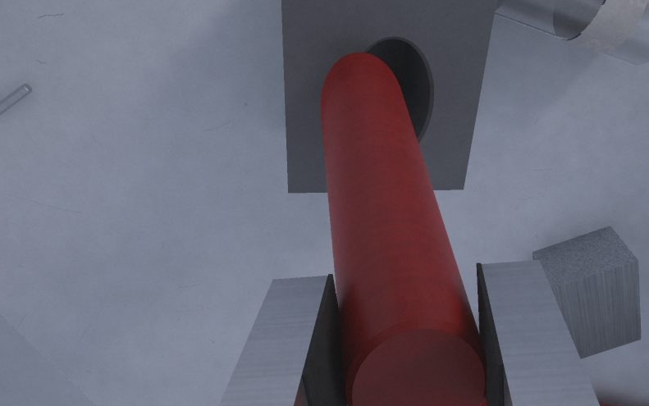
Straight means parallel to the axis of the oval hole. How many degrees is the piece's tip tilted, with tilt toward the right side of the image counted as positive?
2°

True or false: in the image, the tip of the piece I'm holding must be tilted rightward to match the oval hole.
False

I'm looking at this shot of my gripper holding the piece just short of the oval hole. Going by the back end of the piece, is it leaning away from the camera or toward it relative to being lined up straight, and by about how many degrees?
Away from the camera, 5°

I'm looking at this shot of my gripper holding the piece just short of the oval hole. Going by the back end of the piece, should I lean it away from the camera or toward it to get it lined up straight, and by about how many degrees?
Toward the camera, 5°

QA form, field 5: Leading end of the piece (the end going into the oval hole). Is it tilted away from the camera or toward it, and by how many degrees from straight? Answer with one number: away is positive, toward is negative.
-5°

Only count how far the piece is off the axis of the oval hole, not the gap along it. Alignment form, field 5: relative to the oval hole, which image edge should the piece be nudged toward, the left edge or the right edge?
Right edge

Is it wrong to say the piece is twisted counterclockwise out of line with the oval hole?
No

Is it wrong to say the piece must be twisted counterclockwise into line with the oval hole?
Yes

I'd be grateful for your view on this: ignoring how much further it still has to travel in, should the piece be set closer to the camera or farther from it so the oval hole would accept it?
farther

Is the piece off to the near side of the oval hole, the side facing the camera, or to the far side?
near

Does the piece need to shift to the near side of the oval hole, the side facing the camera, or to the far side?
far
